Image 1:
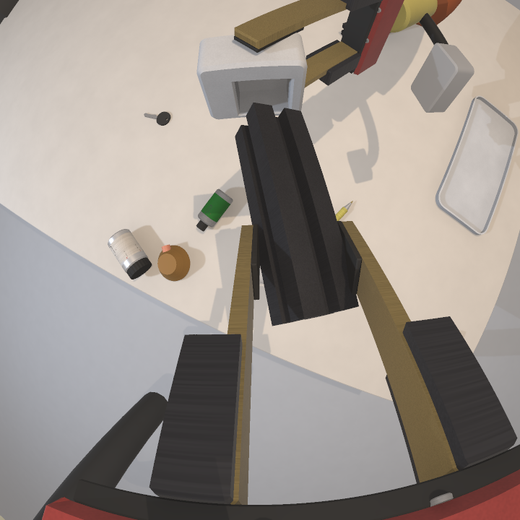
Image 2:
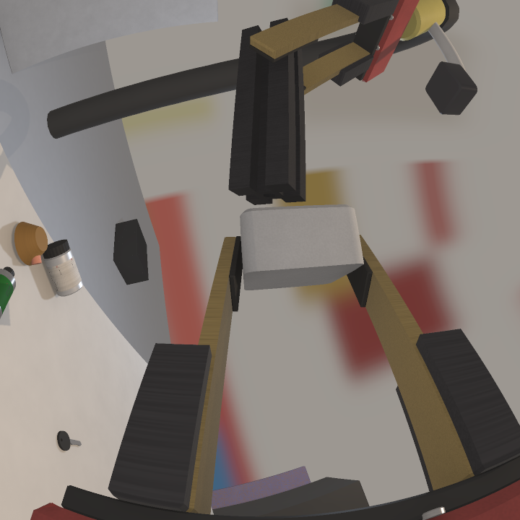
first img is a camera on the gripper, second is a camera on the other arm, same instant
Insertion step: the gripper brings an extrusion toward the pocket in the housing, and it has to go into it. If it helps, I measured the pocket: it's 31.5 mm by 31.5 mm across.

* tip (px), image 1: [267, 123]
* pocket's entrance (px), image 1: [263, 98]
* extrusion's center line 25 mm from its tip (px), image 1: [276, 157]
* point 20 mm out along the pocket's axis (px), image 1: [265, 125]
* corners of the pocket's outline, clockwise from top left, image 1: [234, 83], [291, 80], [289, 112], [239, 114]
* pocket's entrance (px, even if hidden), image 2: [283, 223]
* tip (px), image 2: [269, 195]
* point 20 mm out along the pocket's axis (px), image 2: [279, 187]
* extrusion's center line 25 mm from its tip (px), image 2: [270, 150]
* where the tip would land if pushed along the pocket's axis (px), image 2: [272, 223]
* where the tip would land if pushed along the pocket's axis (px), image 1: [265, 103]

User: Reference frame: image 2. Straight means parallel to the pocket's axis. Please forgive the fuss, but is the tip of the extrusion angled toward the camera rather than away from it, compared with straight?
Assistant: No

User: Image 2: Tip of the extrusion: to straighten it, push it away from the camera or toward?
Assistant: Toward

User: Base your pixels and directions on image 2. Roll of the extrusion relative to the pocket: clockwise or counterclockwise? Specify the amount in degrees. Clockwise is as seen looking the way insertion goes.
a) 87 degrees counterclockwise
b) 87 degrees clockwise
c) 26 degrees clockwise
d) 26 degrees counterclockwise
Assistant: c

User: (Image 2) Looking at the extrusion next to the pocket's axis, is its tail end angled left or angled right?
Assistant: right

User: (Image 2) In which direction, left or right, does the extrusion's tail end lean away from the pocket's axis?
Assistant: right

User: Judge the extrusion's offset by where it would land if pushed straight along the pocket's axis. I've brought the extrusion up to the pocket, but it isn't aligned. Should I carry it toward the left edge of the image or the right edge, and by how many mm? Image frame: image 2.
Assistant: The right edge, 5 mm

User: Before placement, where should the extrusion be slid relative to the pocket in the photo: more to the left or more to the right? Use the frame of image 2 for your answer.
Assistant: It should be slid more to the right.

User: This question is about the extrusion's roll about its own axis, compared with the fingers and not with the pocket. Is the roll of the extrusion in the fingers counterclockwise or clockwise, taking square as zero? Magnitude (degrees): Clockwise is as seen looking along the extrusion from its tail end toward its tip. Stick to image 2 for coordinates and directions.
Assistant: 26 degrees clockwise

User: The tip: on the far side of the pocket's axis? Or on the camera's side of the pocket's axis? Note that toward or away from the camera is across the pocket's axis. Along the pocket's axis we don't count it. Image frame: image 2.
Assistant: camera's side

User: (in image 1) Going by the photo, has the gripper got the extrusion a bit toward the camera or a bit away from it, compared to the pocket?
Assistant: A bit away from the camera, 6 mm.

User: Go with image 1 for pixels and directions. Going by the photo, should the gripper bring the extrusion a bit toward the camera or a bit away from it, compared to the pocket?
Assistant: A bit toward the camera, 6 mm.
